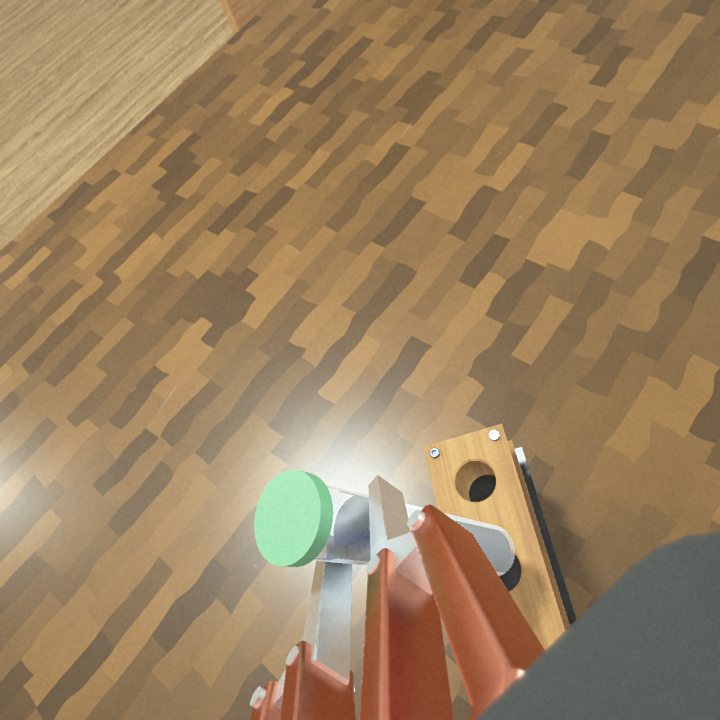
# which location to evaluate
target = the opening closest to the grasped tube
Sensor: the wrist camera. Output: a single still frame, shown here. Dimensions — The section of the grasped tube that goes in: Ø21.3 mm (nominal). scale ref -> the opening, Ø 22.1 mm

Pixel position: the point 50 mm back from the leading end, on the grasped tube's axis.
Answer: (431, 540)
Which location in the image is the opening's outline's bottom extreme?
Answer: (500, 593)
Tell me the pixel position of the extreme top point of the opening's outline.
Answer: (495, 545)
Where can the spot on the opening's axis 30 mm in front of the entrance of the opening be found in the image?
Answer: (484, 562)
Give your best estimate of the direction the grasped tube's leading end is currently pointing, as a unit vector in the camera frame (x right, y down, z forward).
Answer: [0.62, 0.32, 0.71]
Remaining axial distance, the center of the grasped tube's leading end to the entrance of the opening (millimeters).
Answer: Can't tell exactly from nearly end-on: roughly 12 to 43 mm. A look from the side would help.
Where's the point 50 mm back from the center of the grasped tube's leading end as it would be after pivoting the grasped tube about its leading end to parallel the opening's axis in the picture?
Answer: (464, 533)
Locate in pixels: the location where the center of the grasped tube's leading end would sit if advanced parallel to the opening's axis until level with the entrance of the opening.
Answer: (507, 559)
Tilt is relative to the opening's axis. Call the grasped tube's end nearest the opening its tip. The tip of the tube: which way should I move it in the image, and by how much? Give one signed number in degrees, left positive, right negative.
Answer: 15°
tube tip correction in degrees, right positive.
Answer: -15
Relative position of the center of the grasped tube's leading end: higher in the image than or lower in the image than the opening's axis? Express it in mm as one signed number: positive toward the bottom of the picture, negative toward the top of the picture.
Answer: -3.9
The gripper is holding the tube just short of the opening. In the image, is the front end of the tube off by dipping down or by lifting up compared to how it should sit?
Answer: up
